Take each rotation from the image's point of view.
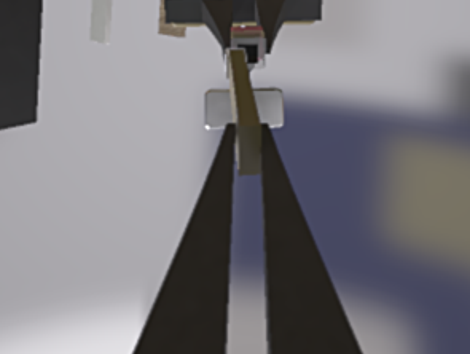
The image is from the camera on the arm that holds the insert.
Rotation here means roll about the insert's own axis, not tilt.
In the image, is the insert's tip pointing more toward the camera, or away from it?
Away
